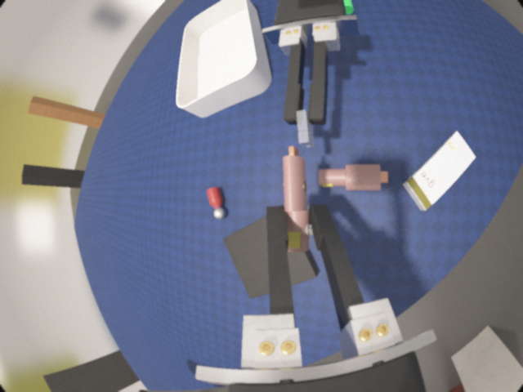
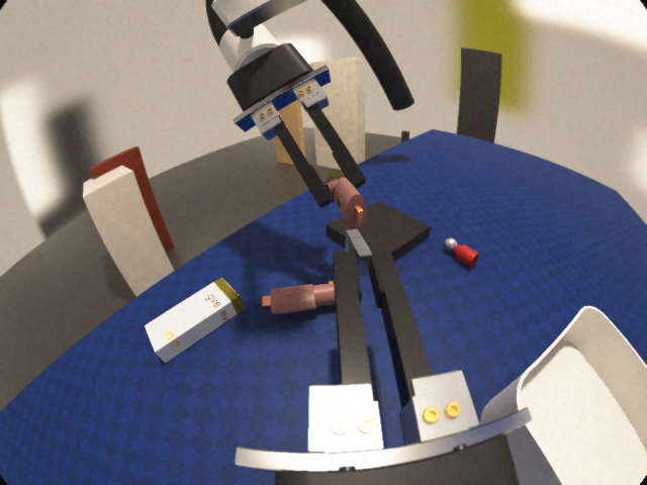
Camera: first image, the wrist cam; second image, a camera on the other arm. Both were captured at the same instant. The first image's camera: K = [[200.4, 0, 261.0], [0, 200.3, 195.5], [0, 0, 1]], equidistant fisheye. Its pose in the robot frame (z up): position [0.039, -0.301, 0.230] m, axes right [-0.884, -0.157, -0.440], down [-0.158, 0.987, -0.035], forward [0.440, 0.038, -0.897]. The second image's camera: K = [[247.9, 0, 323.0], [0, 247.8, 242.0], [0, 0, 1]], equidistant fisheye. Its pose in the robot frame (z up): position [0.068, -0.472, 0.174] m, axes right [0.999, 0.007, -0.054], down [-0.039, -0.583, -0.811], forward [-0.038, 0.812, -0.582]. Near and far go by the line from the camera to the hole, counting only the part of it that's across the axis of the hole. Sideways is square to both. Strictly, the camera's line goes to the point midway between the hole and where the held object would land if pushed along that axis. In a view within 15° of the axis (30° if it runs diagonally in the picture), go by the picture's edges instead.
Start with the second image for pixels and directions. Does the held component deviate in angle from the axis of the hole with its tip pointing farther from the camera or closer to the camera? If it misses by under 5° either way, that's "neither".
neither

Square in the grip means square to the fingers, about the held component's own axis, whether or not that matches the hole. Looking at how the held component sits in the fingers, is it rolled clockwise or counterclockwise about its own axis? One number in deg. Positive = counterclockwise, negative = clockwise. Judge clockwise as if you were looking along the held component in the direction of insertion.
27.9

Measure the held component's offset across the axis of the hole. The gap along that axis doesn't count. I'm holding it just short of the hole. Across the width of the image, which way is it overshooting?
To the right.

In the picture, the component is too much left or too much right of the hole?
Too much right

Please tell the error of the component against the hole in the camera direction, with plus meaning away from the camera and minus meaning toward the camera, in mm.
-8 mm

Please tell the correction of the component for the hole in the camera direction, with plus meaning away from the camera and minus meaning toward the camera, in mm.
+8 mm

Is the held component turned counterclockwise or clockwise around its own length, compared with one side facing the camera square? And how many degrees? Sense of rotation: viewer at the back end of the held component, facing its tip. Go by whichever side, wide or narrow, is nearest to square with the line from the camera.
32.7° counterclockwise

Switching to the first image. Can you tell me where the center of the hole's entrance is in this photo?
[306, 145]

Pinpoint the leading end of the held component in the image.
[293, 147]

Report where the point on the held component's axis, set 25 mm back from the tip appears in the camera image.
[295, 181]

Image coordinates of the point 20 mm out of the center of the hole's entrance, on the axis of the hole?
[308, 170]

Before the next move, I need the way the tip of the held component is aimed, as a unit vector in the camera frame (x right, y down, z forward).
[-0.03, -1.00, 0.01]

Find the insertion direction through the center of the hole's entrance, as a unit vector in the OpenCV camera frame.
[-0.03, -1.00, 0.03]

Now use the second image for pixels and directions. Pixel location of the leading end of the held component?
[360, 218]

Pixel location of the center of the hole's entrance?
[351, 239]

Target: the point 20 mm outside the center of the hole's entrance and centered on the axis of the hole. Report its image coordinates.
[343, 224]

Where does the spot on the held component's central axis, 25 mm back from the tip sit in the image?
[349, 203]

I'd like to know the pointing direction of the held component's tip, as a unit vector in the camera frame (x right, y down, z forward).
[0.18, 0.53, -0.83]

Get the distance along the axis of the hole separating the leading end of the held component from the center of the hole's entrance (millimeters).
4

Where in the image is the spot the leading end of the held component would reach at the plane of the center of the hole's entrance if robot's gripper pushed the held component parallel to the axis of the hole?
[362, 222]

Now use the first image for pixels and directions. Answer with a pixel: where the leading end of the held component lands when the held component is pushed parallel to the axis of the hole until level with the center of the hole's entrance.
[293, 142]
